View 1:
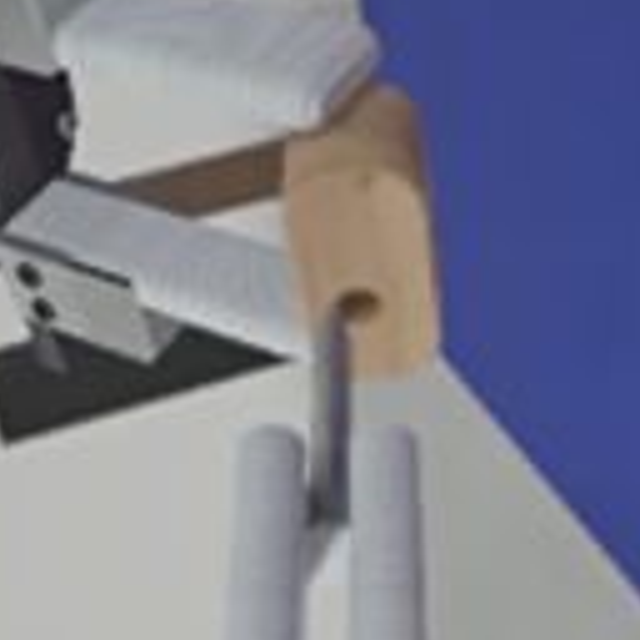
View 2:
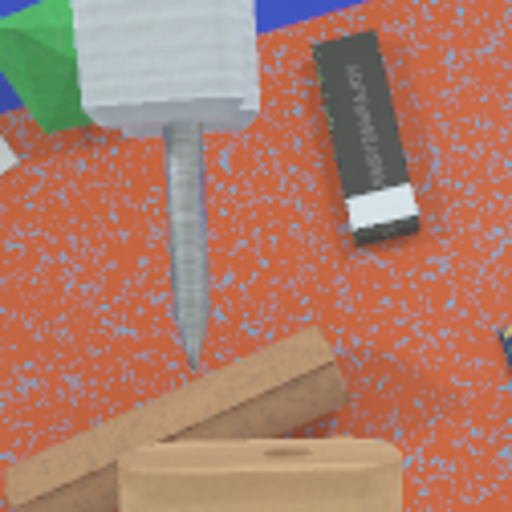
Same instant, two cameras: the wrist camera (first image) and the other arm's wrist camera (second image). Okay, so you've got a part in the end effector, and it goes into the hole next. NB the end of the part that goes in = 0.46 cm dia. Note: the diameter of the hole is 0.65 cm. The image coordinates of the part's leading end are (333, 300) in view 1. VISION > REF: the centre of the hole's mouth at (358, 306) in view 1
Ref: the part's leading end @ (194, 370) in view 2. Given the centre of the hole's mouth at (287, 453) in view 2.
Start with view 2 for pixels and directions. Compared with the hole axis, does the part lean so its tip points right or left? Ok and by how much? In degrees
0 degrees

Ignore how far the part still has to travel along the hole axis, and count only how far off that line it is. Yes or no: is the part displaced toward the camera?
Yes

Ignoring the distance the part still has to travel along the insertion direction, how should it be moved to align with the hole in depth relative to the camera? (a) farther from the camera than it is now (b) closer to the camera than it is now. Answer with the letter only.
a

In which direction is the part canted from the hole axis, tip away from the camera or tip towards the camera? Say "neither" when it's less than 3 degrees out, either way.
neither
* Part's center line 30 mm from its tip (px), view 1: (330, 488)
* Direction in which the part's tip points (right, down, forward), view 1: [0.02, -0.78, 0.63]
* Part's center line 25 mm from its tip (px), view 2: (184, 155)
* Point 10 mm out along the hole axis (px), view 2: (285, 374)
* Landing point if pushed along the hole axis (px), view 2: (198, 457)
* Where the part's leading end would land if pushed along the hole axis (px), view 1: (334, 242)

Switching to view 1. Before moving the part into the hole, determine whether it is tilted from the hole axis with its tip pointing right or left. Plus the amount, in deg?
0 degrees
